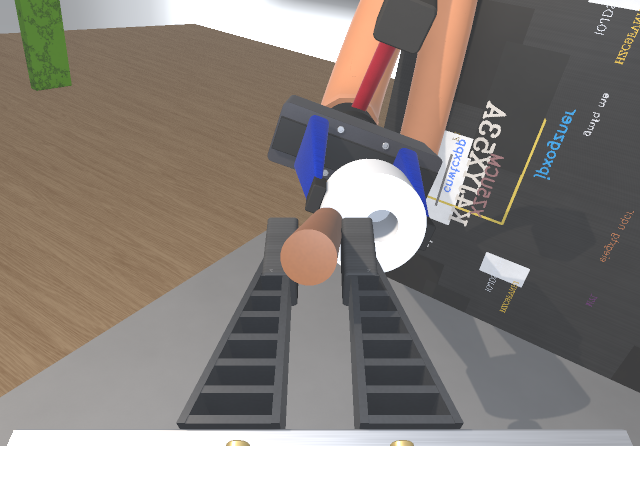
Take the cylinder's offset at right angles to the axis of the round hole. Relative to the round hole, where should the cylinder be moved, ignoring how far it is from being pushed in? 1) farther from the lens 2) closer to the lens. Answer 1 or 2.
1
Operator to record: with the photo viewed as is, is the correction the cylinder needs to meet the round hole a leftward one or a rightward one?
Rightward
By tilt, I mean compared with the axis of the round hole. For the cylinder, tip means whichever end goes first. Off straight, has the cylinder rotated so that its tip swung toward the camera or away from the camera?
Away from the camera
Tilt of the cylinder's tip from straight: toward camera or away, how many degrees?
Away, 14°
